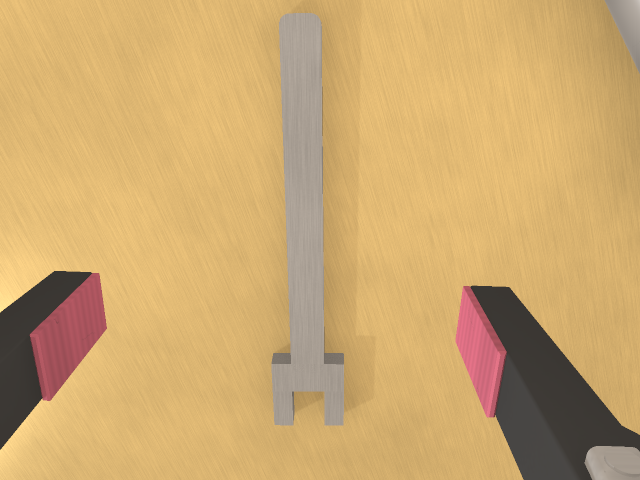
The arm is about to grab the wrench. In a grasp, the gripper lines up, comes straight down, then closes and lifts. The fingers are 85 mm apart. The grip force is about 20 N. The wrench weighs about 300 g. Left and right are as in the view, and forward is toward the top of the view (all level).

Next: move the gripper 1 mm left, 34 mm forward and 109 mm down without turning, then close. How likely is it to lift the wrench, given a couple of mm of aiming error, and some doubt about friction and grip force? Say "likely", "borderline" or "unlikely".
unlikely
